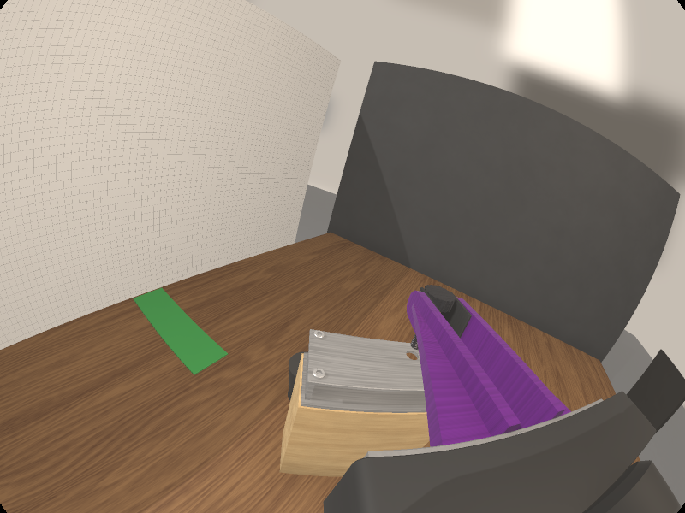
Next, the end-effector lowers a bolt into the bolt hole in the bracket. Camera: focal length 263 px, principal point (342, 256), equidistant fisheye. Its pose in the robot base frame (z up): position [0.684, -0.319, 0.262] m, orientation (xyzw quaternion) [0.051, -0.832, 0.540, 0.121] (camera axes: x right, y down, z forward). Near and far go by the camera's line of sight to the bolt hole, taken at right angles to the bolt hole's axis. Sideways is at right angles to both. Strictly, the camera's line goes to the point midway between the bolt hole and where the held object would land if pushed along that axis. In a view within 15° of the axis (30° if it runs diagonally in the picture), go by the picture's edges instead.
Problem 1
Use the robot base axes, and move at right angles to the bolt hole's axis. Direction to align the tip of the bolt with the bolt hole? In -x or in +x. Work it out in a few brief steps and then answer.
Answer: Move right ≈ 0.9 mm, along [-0.82, 0.57, 0.00]
Move away from the camera ≈ 5.3 mm, along [-0.57, -0.82, 0.00]
x: 0.9 × -0.82 + 5.3 × -0.57 = -3.8 mm
=> -x
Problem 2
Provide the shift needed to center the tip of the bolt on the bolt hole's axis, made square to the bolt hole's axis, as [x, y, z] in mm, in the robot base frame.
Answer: [-3.8, -3.8, 0.0]
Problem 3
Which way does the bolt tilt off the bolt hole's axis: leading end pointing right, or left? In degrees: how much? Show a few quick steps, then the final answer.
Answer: Leading end at (416, 346)
30 mm back along its center line: (434, 306)
If it were straight, that would be at (436, 307)
The difference has a component of 2.5 px left
At about 1.71 px/mm, that's 2.5 / 1.71 = 1.5 mm
Its upper end leans asin(1.5 / 30) = 3° that way, so its leading end points right
=> 3 degrees right
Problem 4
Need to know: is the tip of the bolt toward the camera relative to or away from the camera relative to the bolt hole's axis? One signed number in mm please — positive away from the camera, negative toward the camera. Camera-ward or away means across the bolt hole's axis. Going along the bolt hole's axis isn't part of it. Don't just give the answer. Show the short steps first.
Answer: Leading end at (416, 346), bolt hole at (412, 355)
Gap along the axis ≈ 11.4 mm
Pushed straight in, it lands at (408, 358)
Its miss has a component of 4.9 px toward the camera
Scale that way ≈ 0.93 px/mm
Offset = 4.9 / 0.93 = 5.3 mm
=> -5.3
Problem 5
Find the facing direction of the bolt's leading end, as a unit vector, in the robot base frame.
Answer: [-0.02, 0.05, -1.00]
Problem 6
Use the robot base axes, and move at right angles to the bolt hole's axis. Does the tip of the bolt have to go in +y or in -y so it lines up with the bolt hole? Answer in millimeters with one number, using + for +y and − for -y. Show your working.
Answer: Move right ≈ 0.9 mm, along [-0.82, 0.57, 0.00]
Move away from the camera ≈ 5.3 mm, along [-0.57, -0.82, 0.00]
y: 0.9 × 0.57 + 5.3 × -0.82 = -3.8 mm
=> -3.8
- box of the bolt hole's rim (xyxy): [406, 350, 418, 359]
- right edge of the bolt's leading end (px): (421, 348)
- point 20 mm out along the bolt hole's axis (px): (425, 332)
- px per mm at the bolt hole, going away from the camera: 0.9
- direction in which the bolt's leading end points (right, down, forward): [-0.23, 0.91, 0.34]
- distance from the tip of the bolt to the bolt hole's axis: 5.4 mm
